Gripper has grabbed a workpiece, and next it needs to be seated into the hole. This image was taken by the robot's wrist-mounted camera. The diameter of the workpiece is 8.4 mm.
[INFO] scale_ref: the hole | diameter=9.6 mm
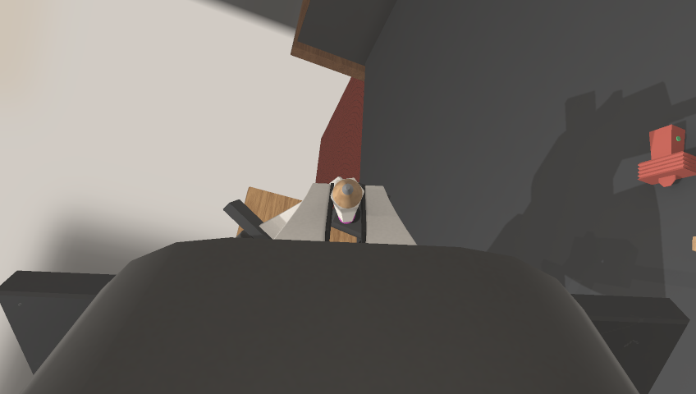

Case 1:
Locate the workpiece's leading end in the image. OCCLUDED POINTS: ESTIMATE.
[346, 215]
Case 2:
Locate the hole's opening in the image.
[351, 214]
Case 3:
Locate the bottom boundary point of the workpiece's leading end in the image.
[346, 222]
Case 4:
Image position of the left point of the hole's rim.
[342, 213]
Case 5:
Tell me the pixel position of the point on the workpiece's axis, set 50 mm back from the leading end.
[346, 209]
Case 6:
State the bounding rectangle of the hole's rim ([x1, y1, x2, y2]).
[342, 204, 360, 223]
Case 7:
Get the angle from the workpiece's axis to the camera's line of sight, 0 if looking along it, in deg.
3°
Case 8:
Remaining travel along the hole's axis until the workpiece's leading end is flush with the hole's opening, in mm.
Hard to tell when looking along the axis: about 0 to 18 mm. A look from the side would settle it.
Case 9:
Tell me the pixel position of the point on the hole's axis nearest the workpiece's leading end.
[351, 213]
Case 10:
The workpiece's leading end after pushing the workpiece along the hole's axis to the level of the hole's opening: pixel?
[346, 215]
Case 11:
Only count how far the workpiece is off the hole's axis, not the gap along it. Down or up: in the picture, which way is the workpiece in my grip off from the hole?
down
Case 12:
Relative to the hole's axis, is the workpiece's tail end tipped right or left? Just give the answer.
left
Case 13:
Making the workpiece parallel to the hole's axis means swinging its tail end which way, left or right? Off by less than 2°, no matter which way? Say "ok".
right
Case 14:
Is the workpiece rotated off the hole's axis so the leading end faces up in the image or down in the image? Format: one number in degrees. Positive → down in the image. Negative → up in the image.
0
